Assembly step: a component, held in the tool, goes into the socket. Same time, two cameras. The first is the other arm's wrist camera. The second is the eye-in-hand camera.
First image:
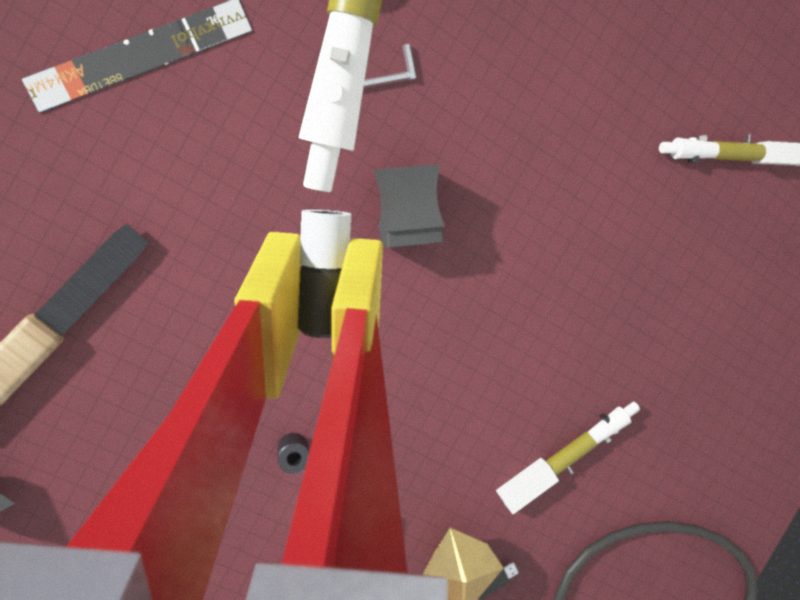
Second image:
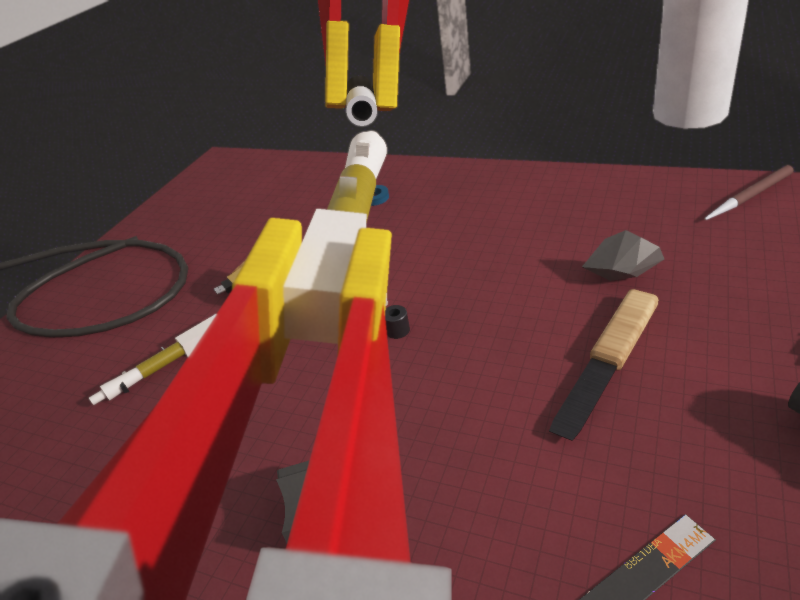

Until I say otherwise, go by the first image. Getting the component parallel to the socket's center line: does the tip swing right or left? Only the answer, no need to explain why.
Right
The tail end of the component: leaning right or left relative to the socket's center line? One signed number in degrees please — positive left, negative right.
-8.9
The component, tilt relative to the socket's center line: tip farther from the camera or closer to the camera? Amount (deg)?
Farther, 1.4°
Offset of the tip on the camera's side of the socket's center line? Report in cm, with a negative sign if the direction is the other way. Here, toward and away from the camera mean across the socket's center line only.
-0.79
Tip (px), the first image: (317, 188)
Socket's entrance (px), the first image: (326, 212)
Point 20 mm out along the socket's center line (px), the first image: (332, 104)
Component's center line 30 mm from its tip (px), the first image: (348, 35)
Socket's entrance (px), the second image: (361, 110)
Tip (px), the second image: (371, 139)
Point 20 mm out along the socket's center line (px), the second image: (364, 132)
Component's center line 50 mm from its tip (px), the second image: (349, 208)
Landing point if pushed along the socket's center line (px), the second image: (370, 135)
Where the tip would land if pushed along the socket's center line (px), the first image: (316, 208)
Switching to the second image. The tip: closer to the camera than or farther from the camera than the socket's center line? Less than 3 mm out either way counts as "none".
Farther
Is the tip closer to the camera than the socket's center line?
No
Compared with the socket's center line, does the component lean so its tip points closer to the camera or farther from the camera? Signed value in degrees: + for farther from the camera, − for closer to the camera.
+1.7
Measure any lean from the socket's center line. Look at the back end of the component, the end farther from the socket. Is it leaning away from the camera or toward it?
Toward it
